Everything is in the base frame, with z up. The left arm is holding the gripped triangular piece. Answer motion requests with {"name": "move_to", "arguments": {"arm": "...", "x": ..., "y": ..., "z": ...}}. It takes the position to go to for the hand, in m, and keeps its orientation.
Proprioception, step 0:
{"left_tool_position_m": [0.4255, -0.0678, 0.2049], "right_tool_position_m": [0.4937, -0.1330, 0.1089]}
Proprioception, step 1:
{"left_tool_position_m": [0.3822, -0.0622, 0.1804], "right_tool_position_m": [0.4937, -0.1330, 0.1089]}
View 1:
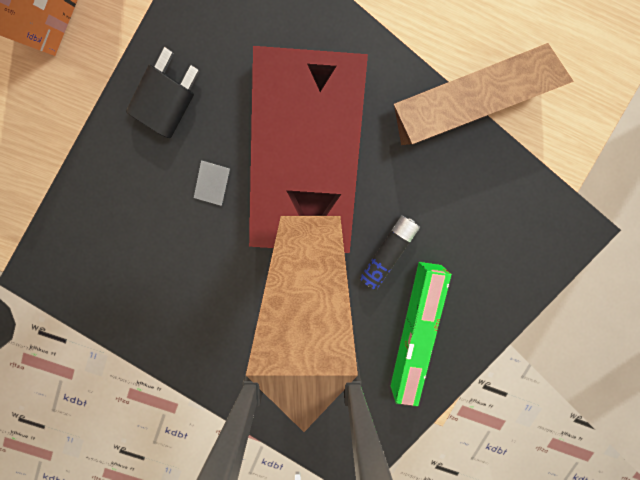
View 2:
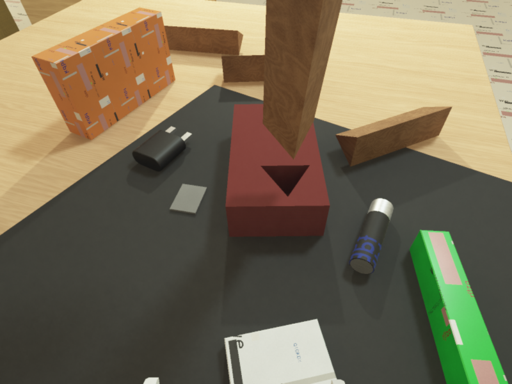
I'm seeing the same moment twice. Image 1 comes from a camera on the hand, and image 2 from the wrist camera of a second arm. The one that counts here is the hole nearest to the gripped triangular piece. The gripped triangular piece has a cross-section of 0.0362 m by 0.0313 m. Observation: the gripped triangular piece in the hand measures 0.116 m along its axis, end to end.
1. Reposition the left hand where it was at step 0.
{"name": "move_to", "arguments": {"arm": "left", "x": 0.4255, "y": -0.0678, "z": 0.2049}}

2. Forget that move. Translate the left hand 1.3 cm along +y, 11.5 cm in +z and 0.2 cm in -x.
{"name": "move_to", "arguments": {"arm": "left", "x": 0.3802, "y": -0.0492, "z": 0.2954}}
